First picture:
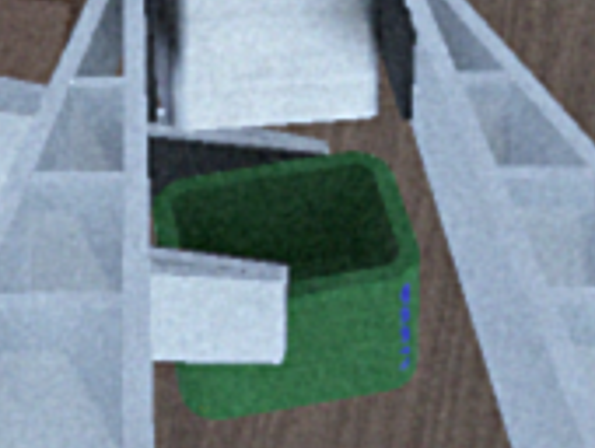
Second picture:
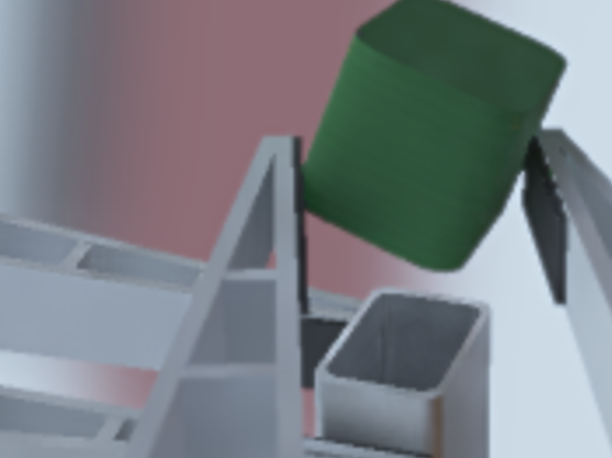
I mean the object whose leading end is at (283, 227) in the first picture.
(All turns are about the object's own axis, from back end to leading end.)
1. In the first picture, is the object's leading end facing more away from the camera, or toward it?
toward
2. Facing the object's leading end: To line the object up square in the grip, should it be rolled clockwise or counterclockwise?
clockwise
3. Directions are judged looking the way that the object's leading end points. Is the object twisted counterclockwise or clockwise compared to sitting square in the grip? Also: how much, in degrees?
clockwise, 22°
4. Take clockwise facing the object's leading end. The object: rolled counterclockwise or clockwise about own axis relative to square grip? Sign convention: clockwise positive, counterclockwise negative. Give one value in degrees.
-22
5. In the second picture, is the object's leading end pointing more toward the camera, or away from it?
away
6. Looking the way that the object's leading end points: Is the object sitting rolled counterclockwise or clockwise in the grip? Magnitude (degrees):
clockwise, 22°
